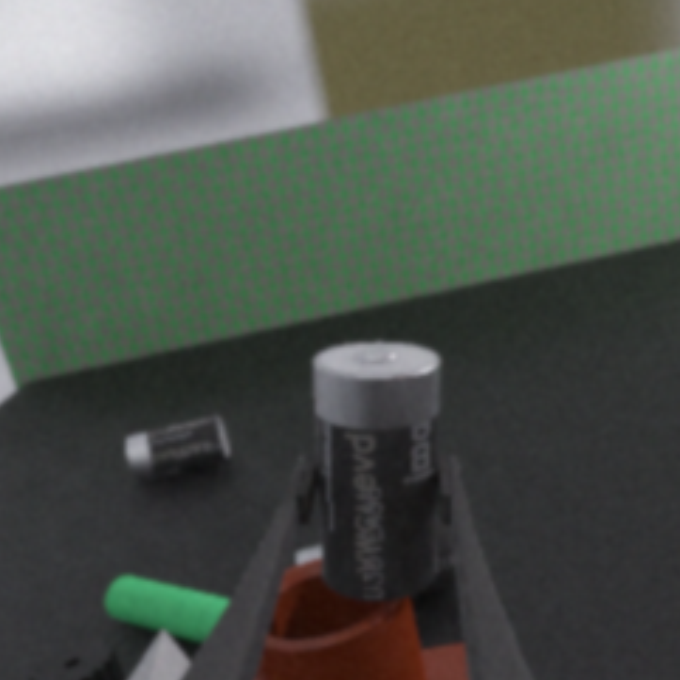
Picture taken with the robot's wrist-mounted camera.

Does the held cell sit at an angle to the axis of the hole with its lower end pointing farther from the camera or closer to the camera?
Farther
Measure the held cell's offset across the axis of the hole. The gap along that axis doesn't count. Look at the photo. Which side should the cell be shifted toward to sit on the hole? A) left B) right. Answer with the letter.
A
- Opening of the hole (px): (322, 596)
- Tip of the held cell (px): (379, 570)
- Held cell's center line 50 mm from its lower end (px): (376, 357)
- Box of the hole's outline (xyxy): [260, 562, 383, 634]
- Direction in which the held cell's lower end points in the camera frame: [0.00, 0.95, 0.31]
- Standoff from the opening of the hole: 3.3 mm
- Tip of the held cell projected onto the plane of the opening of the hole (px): (382, 583)
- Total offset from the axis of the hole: 13.9 mm
